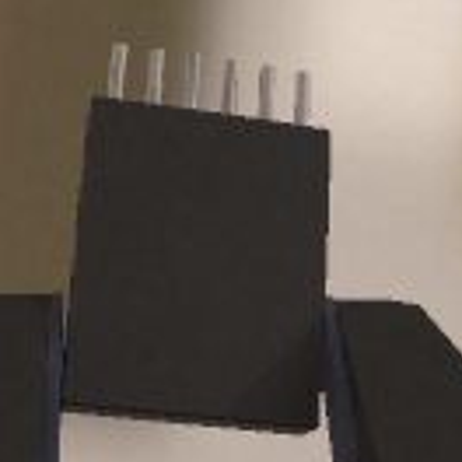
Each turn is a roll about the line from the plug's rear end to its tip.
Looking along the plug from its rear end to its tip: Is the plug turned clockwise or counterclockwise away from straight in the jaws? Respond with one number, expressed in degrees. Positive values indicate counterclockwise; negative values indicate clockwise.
-6.3
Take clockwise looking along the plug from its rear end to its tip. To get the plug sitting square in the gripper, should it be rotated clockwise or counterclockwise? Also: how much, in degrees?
counterclockwise, 6.3 degrees
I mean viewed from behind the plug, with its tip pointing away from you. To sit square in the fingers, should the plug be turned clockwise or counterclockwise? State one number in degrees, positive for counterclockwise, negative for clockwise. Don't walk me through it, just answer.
6.3
